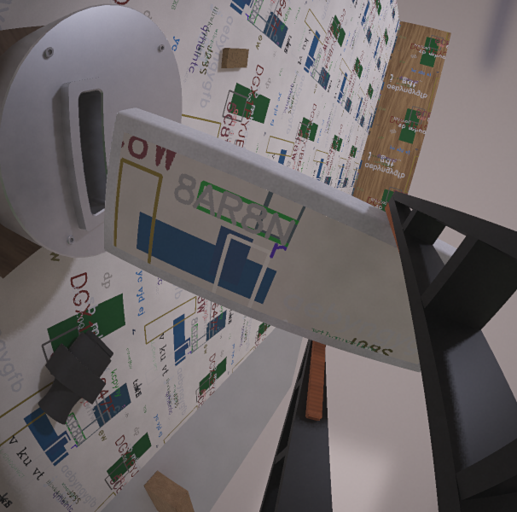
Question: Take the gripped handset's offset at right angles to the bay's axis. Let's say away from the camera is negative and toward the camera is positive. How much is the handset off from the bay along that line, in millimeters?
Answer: +12.7 mm
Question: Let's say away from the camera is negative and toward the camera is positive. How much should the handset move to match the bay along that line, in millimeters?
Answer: -12.7 mm
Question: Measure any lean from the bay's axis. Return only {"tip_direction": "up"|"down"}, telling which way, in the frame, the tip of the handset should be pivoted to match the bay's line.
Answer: {"tip_direction": "down"}
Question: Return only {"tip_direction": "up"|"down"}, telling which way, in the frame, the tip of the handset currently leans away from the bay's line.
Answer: {"tip_direction": "up"}
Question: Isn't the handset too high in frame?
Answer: No
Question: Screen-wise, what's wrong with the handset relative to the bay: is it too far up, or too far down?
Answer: It's too far down on the screen.
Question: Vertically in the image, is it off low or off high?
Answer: Low
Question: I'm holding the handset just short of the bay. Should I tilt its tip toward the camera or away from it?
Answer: Away from the camera.
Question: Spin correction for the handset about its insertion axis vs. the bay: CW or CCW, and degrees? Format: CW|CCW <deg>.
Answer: CCW 3.3
